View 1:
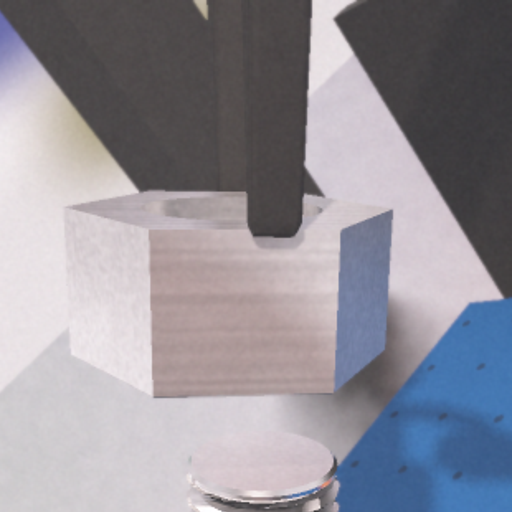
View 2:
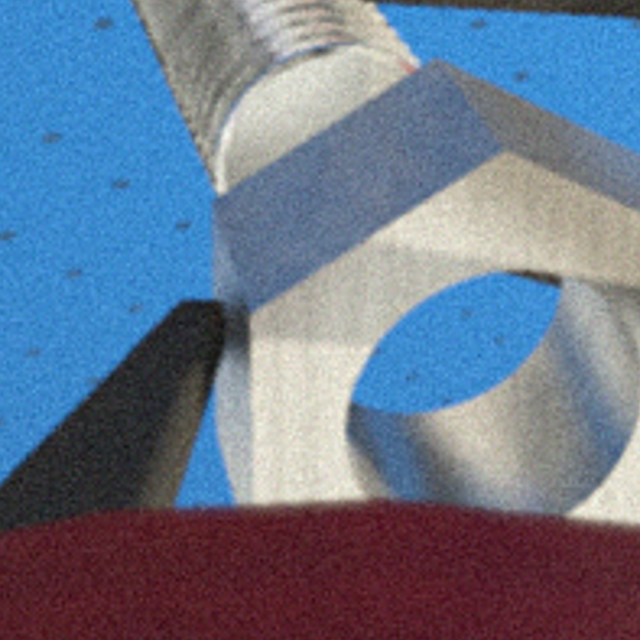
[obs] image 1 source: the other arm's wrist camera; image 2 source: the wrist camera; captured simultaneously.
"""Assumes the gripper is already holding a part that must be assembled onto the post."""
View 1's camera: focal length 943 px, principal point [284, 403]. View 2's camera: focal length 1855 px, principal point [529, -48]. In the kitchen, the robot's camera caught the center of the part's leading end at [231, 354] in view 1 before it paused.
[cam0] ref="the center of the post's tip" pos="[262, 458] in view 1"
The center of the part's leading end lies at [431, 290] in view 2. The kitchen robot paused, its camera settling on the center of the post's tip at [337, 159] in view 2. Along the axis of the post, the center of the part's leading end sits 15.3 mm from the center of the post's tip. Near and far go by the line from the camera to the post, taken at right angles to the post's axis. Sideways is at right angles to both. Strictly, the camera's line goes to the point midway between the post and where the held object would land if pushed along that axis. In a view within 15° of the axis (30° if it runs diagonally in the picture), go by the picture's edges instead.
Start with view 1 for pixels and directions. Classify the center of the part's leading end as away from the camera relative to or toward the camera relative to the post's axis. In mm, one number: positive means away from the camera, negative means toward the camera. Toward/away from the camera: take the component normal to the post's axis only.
-4
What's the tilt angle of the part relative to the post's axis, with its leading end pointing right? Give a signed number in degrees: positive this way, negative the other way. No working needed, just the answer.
-1
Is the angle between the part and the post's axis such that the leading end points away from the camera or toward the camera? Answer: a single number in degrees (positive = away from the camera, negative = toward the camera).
-2
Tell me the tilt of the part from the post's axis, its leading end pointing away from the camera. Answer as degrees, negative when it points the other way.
-2
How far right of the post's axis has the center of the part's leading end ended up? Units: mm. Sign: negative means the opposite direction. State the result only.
-4
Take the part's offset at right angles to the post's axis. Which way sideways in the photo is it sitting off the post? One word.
left
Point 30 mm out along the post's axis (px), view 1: [262, 223]
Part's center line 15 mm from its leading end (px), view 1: [232, 225]
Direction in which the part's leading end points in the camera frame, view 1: [-0.02, 0.95, 0.32]
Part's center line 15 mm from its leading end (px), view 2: [489, 395]
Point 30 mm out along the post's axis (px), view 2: [451, 350]
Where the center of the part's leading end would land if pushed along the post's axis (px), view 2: [376, 200]
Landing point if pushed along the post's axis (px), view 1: [233, 471]
